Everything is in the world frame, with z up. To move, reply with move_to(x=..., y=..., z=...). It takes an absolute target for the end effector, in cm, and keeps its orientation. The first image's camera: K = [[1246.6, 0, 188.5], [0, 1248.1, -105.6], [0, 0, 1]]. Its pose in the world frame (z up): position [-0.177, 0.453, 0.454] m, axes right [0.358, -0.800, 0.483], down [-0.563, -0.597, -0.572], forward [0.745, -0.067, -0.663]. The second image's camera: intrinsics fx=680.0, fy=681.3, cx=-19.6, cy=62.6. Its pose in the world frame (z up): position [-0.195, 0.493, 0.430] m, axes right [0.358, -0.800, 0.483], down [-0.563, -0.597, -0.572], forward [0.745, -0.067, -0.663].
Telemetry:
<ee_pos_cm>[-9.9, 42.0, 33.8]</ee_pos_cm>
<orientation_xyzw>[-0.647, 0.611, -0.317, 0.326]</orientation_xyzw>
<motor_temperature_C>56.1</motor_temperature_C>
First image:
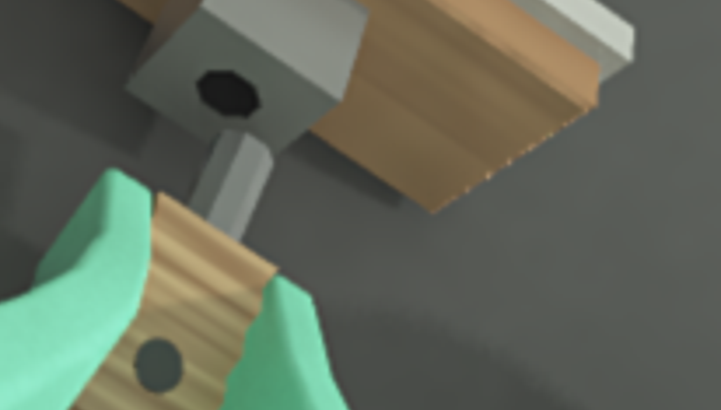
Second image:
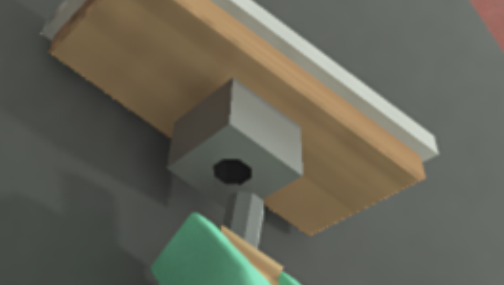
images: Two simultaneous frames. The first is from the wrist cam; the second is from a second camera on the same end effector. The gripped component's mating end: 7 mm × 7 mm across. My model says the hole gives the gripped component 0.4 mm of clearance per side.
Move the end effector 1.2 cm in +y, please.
move_to(x=-9.9, y=43.2, z=33.8)
